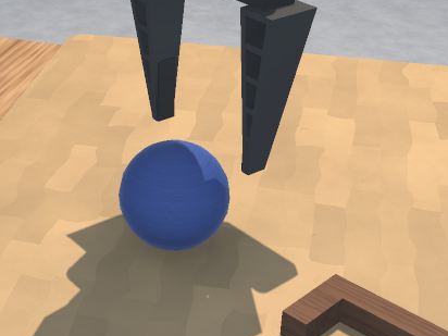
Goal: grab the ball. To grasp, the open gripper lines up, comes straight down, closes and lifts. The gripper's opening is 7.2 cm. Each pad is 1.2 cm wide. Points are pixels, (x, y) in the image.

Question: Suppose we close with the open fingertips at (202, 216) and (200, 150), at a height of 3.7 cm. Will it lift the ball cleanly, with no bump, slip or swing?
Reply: Yes.
